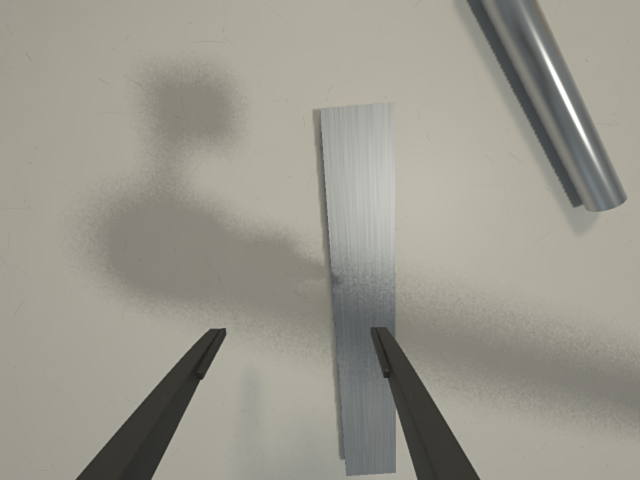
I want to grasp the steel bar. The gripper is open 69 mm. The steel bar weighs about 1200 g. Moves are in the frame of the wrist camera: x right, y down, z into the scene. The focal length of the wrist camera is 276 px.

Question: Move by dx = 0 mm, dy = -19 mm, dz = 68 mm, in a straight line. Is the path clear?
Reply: No.
